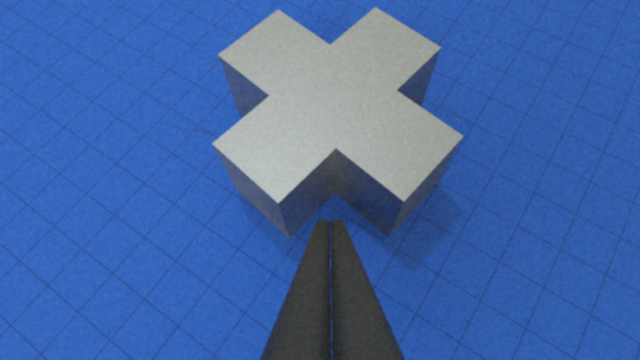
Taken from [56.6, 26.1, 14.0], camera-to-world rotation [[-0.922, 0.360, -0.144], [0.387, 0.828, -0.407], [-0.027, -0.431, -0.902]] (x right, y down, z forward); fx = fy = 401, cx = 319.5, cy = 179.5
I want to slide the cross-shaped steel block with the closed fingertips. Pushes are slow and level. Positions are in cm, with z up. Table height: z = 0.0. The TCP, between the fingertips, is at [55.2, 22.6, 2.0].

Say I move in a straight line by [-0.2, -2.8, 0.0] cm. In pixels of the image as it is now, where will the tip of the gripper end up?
[303, 161]

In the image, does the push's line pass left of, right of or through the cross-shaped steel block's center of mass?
Left of it

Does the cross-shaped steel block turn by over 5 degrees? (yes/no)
yes

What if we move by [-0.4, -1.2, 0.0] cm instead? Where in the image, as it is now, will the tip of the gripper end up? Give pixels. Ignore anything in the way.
[326, 197]

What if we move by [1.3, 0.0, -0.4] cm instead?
[292, 255]

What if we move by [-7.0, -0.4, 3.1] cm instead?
[560, 89]
